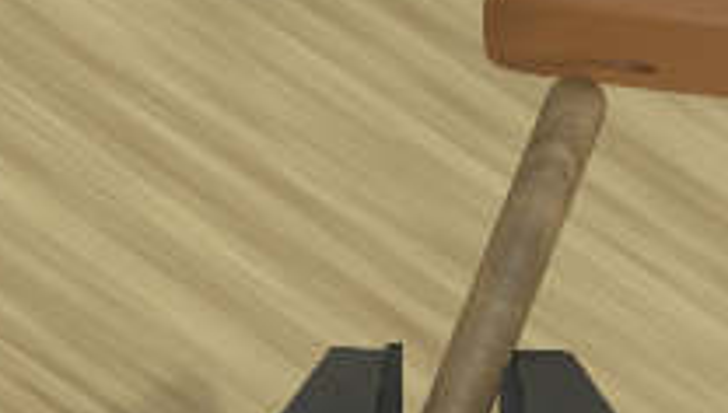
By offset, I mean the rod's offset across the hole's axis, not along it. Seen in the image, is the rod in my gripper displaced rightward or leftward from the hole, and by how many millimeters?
Leftward, 3 mm
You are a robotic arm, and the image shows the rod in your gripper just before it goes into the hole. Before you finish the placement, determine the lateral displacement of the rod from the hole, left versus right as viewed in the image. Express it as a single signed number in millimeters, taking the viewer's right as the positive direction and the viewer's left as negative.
-3 mm
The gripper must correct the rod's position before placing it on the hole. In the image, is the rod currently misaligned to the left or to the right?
To the left
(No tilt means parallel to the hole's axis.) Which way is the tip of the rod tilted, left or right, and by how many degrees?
Right, 15 degrees
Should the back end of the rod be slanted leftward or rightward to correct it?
It should be slanted rightward.
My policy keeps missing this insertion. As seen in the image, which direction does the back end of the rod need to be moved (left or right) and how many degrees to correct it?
Right, 15 degrees
